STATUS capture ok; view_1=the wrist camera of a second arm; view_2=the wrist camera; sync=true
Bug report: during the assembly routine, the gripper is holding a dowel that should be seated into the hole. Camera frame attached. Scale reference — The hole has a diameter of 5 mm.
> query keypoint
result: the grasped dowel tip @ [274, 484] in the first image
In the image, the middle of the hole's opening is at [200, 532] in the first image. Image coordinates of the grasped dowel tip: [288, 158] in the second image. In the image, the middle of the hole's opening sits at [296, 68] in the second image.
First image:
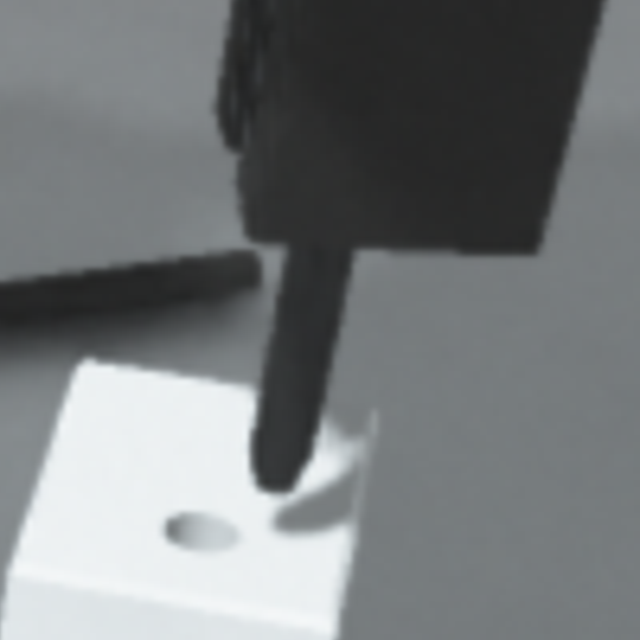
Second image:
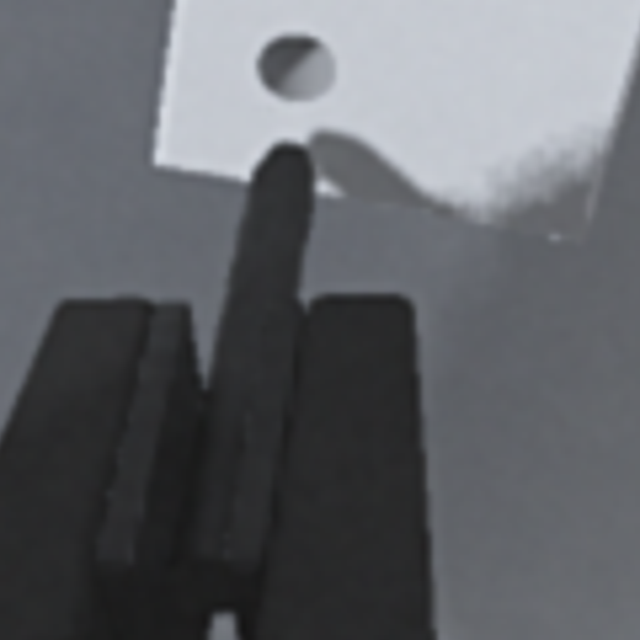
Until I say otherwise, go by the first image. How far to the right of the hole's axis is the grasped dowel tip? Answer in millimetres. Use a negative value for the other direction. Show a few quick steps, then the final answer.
Tip at [274, 484], hole at [200, 532]
Gap along the axis ≈ 4.1 mm
Pushed straight in, it lands at [263, 538]
Its miss has a component of 62.7 px to the right
Scale that way ≈ 16.07 px/mm
Offset = 62.7 / 16.07 = 3.9 mm
So: +3.9
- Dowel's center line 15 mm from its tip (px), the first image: [316, 272]
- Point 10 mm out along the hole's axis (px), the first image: [226, 396]
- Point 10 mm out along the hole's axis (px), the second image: [277, 159]
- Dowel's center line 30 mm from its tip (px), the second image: [222, 503]
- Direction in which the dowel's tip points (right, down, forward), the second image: [0.00, -0.70, 0.72]
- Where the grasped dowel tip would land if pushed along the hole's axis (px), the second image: [296, 121]
